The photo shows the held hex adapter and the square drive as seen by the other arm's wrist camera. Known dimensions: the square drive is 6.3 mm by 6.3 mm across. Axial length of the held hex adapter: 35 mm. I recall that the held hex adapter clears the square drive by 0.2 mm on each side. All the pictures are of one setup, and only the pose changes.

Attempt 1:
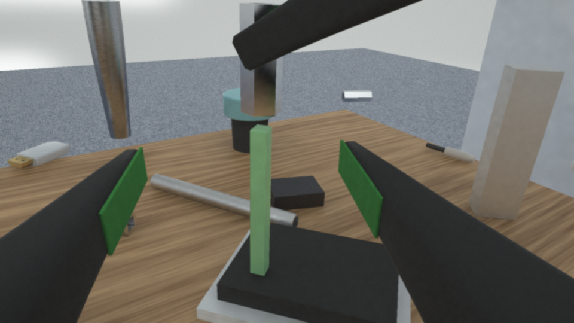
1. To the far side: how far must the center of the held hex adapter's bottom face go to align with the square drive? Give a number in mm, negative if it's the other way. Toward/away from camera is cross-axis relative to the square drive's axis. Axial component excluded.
0.0
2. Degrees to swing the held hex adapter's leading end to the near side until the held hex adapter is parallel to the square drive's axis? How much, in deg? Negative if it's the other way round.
0

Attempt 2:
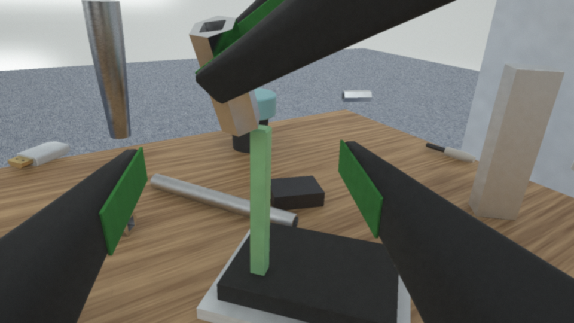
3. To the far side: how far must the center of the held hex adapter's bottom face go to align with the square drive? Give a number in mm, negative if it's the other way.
3.7
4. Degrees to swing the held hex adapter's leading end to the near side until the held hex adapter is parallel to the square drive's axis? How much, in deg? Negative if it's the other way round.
18

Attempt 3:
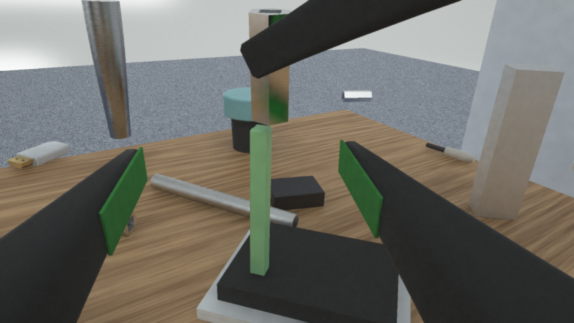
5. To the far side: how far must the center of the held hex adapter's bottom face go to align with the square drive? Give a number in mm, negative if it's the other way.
1.1
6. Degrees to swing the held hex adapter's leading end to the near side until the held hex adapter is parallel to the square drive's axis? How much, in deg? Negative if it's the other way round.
5

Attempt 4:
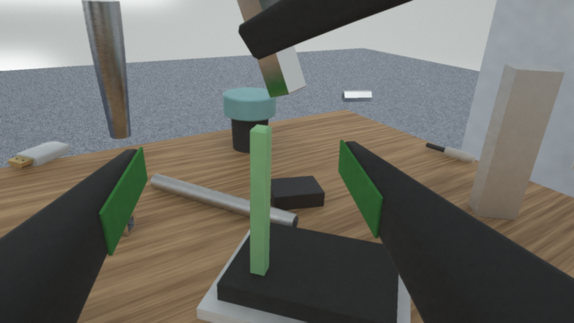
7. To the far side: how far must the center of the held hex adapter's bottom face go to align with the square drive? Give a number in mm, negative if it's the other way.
2.8
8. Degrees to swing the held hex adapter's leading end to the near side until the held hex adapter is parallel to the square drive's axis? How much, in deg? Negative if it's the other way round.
-5

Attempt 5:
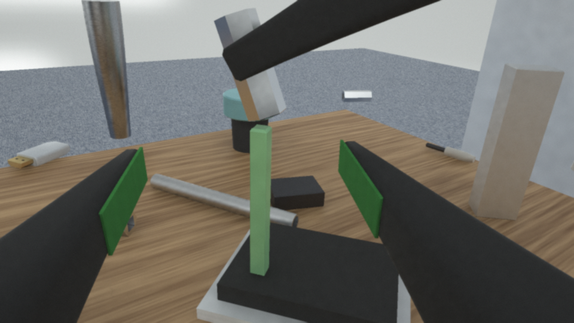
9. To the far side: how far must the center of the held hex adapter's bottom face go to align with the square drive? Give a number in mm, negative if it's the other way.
-1.2
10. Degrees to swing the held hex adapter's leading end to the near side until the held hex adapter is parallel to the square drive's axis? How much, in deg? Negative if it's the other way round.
-8
